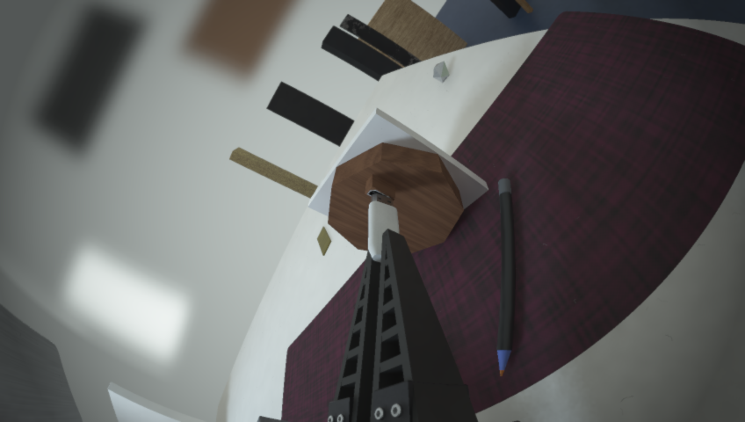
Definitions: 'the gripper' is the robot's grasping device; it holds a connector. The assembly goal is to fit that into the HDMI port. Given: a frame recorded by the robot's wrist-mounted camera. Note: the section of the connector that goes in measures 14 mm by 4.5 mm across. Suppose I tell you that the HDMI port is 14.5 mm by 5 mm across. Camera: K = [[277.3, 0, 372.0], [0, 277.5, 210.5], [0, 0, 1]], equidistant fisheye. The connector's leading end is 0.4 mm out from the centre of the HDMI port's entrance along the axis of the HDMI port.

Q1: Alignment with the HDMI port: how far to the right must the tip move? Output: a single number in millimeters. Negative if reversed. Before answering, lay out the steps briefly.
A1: Tip at (382, 198), HDMI port at (380, 196)
Gap along the axis ≈ 0.4 mm
Pushed straight in, it lands at (382, 197)
Its miss has a component of 2.5 px to the right
Scale that way ≈ 1.64 px/mm
Offset = 2.5 / 1.64 = 1.5 mm
Answer: -1.5

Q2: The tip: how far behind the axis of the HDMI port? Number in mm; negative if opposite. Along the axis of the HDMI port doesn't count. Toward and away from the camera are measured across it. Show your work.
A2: Tip at (382, 198), HDMI port at (380, 196)
Gap along the axis ≈ 0.4 mm
Pushed straight in, it lands at (382, 197)
Its miss has a component of 1.1 px away from the viewer
Scale that way ≈ 1.18 px/mm
Offset = 1.1 / 1.18 = 0.9 mm
Answer: 0.9

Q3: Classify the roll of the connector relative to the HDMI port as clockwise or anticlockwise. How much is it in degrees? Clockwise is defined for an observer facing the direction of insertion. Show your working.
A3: Across its tip, its midline runs from (372, 194) to (392, 201)
Matched to the HDMI port, that would run from (373, 193) to (391, 203)
So it's rolled about 10° anticlockwise
Answer: Anticlockwise, 10°

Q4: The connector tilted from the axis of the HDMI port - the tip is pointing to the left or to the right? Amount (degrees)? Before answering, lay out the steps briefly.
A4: Tip at (382, 198)
20 mm back along its center line: (383, 220)
If it were straight, that would be at (381, 223)
The difference has a component of 1.9 px to the right
At about 1.79 px/mm, that's 1.9 / 1.79 = 1.1 mm
Its tail end leans asin(1.1 / 20) = 3° that way, so its tip points to the left
Answer: Left, 3°

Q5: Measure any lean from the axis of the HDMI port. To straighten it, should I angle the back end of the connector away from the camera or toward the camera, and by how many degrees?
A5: Away from the camera, 6 degrees

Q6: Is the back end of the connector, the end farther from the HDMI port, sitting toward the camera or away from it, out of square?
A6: Toward the camera

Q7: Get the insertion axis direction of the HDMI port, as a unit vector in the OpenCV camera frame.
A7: [0.05, -0.73, 0.68]
